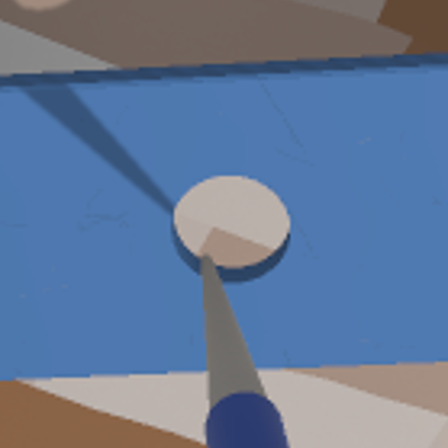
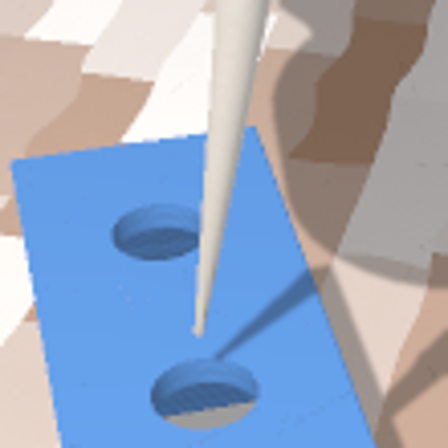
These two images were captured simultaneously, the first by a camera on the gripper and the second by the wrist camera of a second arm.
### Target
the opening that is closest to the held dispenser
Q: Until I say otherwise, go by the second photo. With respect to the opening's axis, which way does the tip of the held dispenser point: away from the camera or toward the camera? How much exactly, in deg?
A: away, 6 deg
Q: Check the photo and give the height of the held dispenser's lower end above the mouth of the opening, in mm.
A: 7.0 mm
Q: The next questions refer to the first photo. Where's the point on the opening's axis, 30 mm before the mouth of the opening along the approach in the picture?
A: (217, 372)
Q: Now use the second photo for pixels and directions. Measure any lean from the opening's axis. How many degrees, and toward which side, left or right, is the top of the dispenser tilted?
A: 10 degrees, right
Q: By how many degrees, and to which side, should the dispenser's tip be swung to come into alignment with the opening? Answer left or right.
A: 10 degrees, right
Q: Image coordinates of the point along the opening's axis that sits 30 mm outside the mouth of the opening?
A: (180, 171)
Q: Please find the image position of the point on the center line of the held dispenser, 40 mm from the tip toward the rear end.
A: (238, 34)
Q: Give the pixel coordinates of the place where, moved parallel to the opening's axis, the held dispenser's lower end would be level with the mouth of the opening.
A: (203, 380)
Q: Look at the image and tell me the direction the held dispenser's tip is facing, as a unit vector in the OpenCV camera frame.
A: [-0.20, 0.66, 0.73]
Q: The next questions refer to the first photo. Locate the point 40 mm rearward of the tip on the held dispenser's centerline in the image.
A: (236, 397)
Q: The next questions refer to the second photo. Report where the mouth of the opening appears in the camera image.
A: (204, 393)
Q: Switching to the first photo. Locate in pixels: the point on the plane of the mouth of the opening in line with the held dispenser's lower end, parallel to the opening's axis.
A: (209, 228)
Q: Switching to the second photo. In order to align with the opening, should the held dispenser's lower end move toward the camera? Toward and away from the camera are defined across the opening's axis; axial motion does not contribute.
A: yes
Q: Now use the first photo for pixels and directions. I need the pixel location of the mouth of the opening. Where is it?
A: (230, 230)
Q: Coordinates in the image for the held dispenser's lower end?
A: (206, 259)
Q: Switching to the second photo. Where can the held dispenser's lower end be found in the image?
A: (198, 333)
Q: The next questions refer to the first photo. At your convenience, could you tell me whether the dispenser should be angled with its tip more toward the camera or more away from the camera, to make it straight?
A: Toward
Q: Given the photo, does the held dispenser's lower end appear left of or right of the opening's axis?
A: left
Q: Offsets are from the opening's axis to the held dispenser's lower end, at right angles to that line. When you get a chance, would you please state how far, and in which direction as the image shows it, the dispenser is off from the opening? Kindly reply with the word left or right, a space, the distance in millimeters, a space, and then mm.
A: left 2.2 mm
